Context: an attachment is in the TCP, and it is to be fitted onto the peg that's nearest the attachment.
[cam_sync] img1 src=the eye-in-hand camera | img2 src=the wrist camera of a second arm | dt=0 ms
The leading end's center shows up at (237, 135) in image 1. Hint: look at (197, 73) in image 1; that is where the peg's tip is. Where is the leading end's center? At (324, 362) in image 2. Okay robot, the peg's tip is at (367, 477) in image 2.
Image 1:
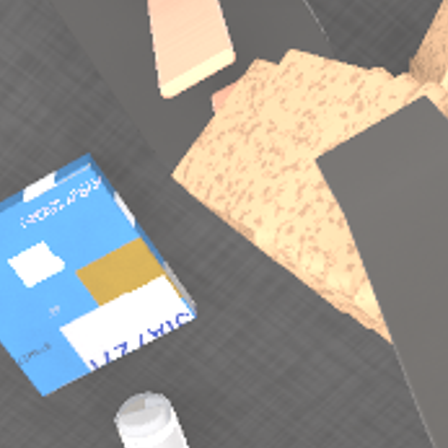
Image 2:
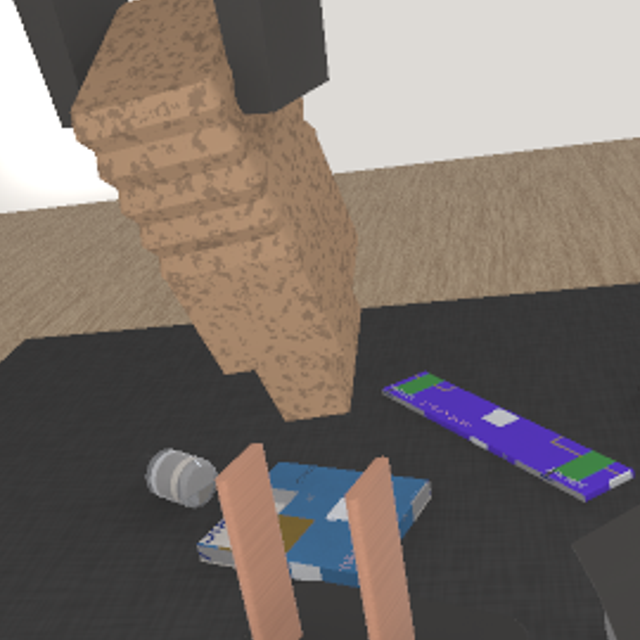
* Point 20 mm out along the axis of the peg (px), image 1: (205, 107)
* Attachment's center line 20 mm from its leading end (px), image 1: (283, 156)
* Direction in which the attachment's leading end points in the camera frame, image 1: [-0.32, -0.11, 0.94]
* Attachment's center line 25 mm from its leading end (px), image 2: (285, 286)
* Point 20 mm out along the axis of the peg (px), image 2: (355, 406)
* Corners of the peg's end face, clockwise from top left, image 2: (377, 456), (390, 458), (356, 500), (342, 498)
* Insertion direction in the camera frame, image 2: [0.15, 0.89, 0.43]
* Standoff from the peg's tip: 33 mm
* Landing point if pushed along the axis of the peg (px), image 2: (345, 485)
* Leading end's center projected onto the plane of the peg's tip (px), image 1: (221, 76)
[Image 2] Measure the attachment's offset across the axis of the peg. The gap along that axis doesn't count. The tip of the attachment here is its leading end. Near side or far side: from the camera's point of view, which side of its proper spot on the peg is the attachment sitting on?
Near side
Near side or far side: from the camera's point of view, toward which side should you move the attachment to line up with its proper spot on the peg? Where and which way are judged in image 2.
Far side
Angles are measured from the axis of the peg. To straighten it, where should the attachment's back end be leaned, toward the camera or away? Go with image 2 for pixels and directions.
It should be leaned away from the camera.
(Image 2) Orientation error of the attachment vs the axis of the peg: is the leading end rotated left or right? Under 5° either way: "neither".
Right
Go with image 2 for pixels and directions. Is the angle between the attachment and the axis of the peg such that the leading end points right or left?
Right
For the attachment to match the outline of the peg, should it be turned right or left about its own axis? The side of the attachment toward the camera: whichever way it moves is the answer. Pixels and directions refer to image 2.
Left
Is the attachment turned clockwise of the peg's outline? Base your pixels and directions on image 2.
No.
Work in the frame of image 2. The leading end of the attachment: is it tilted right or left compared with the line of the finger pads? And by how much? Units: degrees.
0°
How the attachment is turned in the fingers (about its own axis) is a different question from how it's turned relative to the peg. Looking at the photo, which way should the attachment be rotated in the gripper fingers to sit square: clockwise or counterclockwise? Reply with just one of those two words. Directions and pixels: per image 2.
clockwise
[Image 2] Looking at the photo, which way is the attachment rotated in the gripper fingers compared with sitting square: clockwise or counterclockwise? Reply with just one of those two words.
counterclockwise
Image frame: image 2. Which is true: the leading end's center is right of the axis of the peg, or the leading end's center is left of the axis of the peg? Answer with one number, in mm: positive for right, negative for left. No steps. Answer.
-6
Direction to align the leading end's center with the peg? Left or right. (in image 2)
Right
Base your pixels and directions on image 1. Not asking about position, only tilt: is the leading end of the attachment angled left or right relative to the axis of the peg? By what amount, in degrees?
23° left
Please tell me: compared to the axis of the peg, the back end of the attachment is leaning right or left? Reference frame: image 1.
Right
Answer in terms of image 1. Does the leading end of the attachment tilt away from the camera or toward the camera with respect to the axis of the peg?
Away
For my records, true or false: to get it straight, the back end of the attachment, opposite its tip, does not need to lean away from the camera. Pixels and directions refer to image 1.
False
